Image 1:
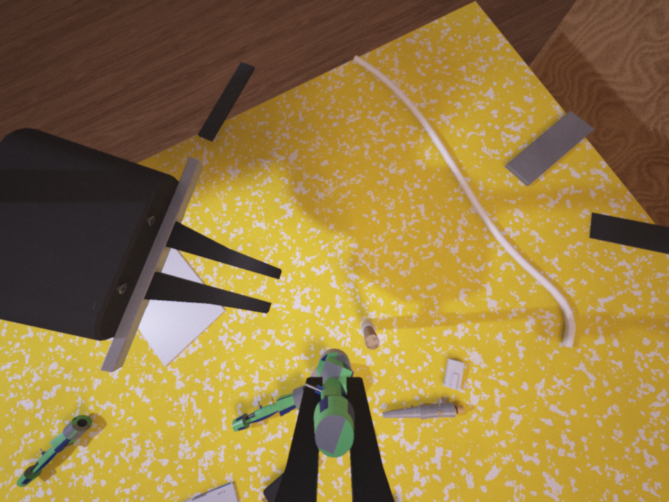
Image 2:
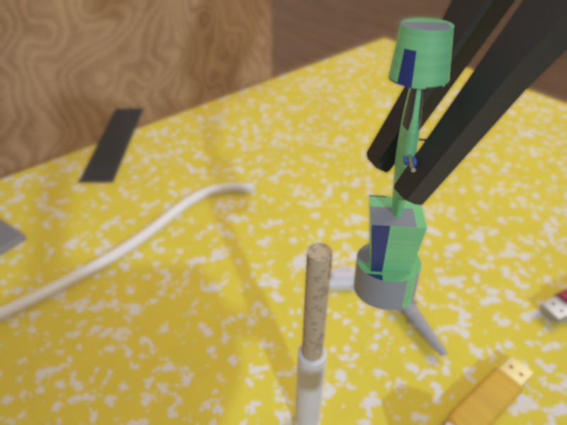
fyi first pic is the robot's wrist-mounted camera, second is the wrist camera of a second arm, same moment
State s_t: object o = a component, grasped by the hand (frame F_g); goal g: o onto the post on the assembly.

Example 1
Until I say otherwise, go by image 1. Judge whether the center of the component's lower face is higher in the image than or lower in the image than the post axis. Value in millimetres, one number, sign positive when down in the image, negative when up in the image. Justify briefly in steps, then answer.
Leading end at (334, 365), post at (372, 342)
Gap along the axis ≈ 2.1 mm
Pushed straight on, it lands at (334, 364)
Its miss has a component of 22.8 px down in the image
Scale that way ≈ 1.95 px/mm
Offset = 22.8 / 1.95 = 11.7 mm
Answer: 11.7
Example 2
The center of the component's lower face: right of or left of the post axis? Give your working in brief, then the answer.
Leading end at (334, 365), post at (372, 342)
Gap along the axis ≈ 2.1 mm
Pushed straight on, it lands at (334, 364)
Its miss has a component of 37.7 px left
Scale that way ≈ 1.85 px/mm
Offset = 37.7 / 1.85 = 20.4 mm
Answer: Left
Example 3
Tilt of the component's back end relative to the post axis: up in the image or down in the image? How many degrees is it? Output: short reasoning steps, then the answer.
Leading end at (334, 365)
50 mm back along its center line: (334, 403)
If it were straight, that would be at (320, 399)
The difference has a component of 3.6 px down in the image
At about 3.2 px/mm, that's 3.6 / 3.2 = 1.1 mm
Its back end leans asin(1.1 / 50) = 1° that way, so its leading end points up in the image
Answer: 1° down
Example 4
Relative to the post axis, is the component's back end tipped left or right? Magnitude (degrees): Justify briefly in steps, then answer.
Leading end at (334, 365)
50 mm back along its center line: (334, 403)
If it were straight, that would be at (320, 399)
The difference has a component of 13.6 px right
At about 2.9 px/mm, that's 13.6 / 2.9 = 4.7 mm
Its back end leans asin(4.7 / 50) = 5° that way, so its leading end points left
Answer: 5° right
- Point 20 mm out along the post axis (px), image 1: (374, 348)
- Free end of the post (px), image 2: (319, 251)
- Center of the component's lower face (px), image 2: (384, 288)
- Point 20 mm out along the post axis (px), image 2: (323, 201)
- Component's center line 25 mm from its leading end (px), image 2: (396, 214)
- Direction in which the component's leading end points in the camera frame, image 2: [0.00, 0.82, 0.57]
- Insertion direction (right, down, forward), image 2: [-0.01, 0.76, 0.65]
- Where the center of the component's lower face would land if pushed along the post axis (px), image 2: (383, 293)
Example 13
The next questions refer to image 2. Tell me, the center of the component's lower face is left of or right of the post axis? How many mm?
19.8 mm right
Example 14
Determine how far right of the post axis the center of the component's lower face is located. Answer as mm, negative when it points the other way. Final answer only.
19.8
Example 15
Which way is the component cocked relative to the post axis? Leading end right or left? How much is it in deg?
1° right
